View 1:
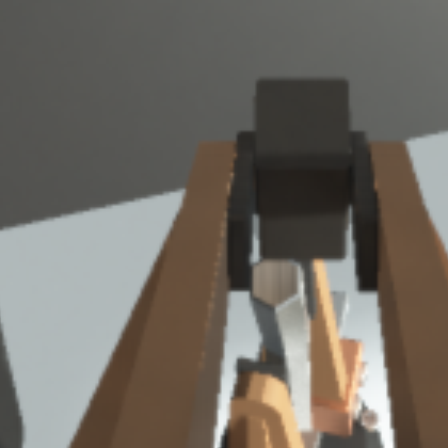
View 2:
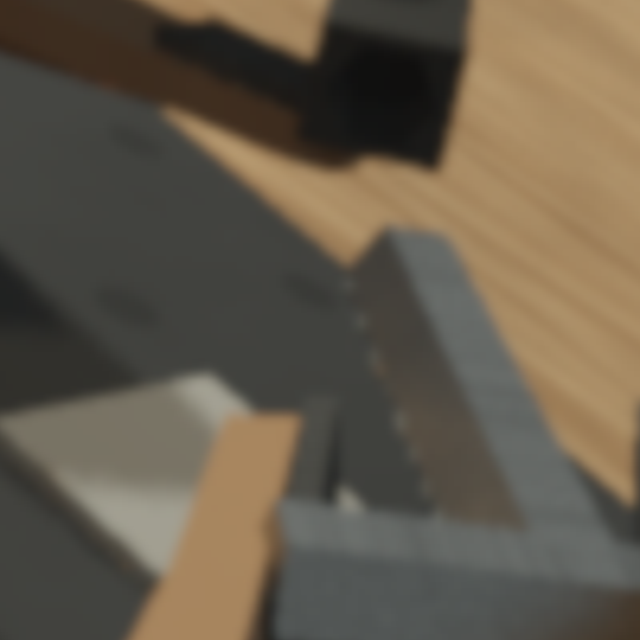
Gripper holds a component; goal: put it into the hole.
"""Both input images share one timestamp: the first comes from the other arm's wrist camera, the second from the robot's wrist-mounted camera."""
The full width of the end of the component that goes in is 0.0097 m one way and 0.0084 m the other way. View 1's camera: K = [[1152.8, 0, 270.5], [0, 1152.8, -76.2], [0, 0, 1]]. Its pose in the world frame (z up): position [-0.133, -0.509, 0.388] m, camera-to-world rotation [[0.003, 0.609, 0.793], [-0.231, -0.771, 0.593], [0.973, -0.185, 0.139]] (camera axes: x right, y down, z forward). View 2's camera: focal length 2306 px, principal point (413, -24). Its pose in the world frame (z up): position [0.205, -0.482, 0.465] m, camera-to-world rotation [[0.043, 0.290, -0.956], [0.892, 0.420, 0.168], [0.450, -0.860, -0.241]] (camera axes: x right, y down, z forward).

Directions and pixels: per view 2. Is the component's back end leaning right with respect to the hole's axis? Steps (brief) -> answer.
Tip at (402, 277)
30 mm back along its center line: (489, 466)
If it were straight, that would be at (381, 459)
The difference has a component of 108.8 px right
At about 16.04 px/mm, that's 108.8 / 16.04 = 6.8 mm
Its back end leans asin(6.8 / 30) = 13° that way, so its tip points left
Answer: yes
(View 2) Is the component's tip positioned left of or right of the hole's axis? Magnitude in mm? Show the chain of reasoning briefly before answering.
Tip at (402, 277), hole at (381, 96)
Gap along the axis ≈ 28.0 mm
Pushed straight in, it lands at (417, 155)
Its miss has a component of 43.4 px right
Scale that way ≈ 11.59 px/mm
Offset = 43.4 / 11.59 = 3.7 mm
Answer: right, 3.7 mm
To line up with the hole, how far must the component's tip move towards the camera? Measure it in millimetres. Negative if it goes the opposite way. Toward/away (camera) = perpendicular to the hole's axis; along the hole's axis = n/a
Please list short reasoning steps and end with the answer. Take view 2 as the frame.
View 2: tip at (402, 277), hole at (381, 96)
View 1: tip at (274, 280), hole at (302, 217)
Let g be the gap along the axis, d the offset away from view 2's camera, and s the offset to the right in view 2
s ≈ 3.7 mm
In view 2 it looks 13.0 mm out along the axis: 0.31 g + 0.95 d - 0.03 s = 13.0
In view 1 it looks 9.7 mm out along the axis: 0.48 g - 0.07 d - 0.88 s = 9.7
Solving: g = 27.7 mm, d = 4.8 mm
Answer: 4.8
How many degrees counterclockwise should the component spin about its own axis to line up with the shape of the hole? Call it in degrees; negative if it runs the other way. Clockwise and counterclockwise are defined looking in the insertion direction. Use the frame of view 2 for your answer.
1
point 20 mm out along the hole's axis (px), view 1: (303, 282)
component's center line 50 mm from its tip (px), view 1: (287, 338)
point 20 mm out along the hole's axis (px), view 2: (368, 174)
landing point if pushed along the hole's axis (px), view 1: (270, 191)
